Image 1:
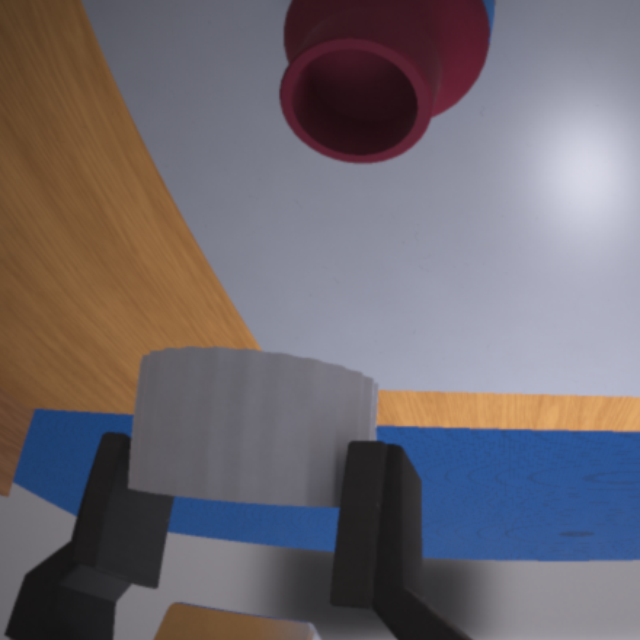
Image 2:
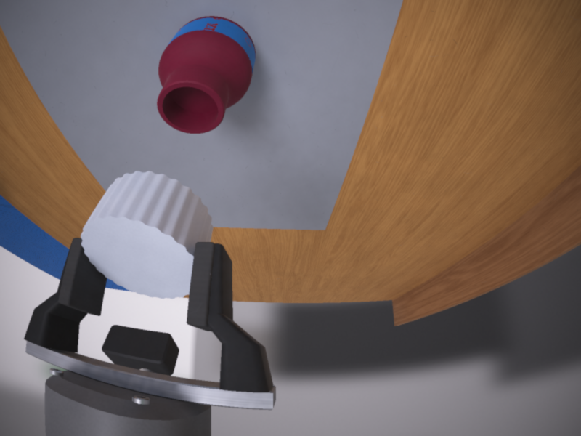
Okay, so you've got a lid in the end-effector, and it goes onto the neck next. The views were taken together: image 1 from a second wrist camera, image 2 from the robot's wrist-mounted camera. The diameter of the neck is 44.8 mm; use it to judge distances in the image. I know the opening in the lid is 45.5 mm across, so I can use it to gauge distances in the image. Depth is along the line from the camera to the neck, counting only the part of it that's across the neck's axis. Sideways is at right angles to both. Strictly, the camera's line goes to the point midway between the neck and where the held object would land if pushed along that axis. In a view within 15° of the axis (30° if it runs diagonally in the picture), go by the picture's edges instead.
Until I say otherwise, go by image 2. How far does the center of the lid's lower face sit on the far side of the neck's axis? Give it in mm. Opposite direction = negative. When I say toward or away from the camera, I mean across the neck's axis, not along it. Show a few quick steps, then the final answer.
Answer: Image 2: leading end at (157, 219), neck at (189, 110)
Image 1: leading end at (259, 377), neck at (353, 105)
Let g be the gap along the axis, d the offset away from image 2's camera, and s the offset to the right in image 2
s ≈ 0.2 mm
In image 2 it looks 47.7 mm out along the axis: 0.68 g + 0.73 d = 47.7
In image 1 it looks 56.3 mm out along the axis: 0.58 g - 0.81 d + 0.03 s = 56.3
Solving: g = 81.8 mm, d = -10.9 mm
Final answer: -10.9
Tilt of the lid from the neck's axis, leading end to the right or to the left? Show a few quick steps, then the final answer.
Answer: Leading end at (157, 219)
20 mm back along its center line: (142, 255)
If it were straight, that would be at (147, 263)
The difference has a component of 6.9 px to the left
At about 2.45 px/mm, that's 6.9 / 2.45 = 2.8 mm
Its rear end leans asin(2.8 / 20) = 8° that way, so its leading end points to the right
Final answer: right
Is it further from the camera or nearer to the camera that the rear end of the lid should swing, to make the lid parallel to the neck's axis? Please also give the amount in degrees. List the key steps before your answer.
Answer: If it were straight, the lid would be seen about 66° from end-on
It's seen about 50° from end-on
Its rear end leans 66 - 50 = 16° nearer to the camera, so its leading end points further from the camera
Final answer: further, 16 degrees
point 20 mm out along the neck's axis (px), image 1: (335, 147)
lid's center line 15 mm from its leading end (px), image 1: (252, 451)
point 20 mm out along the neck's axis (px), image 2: (181, 132)
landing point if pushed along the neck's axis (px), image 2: (194, 98)
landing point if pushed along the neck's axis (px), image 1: (342, 132)
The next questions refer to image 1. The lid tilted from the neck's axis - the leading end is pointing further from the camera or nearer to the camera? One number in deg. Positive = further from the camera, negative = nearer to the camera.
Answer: -16
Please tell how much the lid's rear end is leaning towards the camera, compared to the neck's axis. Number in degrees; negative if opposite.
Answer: -16
